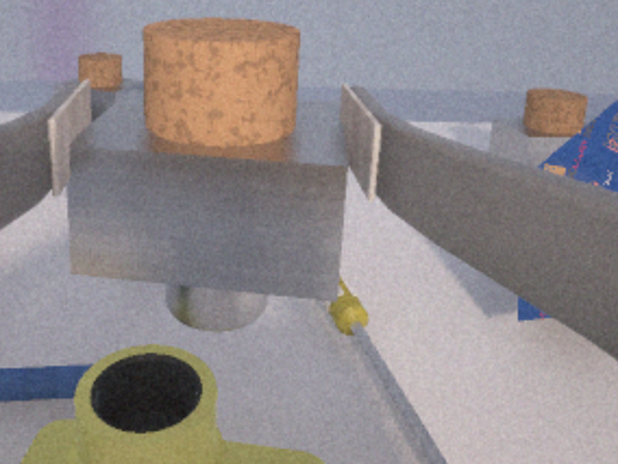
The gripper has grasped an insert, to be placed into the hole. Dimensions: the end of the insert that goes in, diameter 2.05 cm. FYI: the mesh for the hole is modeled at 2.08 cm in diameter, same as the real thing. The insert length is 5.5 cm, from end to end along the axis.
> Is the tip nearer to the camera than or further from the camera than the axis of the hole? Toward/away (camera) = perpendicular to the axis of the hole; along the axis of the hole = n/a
further
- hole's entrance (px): [146, 389]
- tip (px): [216, 300]
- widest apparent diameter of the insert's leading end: 97 px
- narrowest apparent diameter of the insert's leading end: 57 px
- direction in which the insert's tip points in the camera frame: [-0.02, 0.97, 0.26]
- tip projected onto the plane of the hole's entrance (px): [214, 384]
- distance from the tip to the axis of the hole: 1.4 cm
